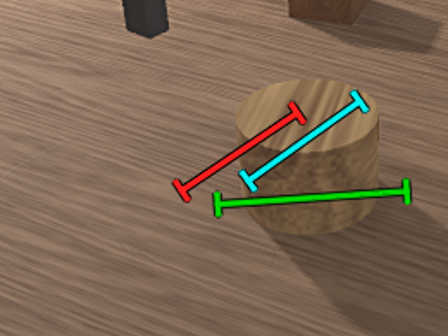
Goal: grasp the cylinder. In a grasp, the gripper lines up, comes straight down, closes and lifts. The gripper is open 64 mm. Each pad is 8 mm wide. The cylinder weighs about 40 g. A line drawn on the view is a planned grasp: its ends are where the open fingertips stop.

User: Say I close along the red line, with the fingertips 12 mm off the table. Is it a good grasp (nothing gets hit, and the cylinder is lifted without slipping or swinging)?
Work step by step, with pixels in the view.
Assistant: Open fingertips: (181, 190) and (297, 113)
Way in: clear.
The fingers overlap it by 23 mm from their tips.
They only catch its edge, so the first finger pushes it aside.
Answer: No.
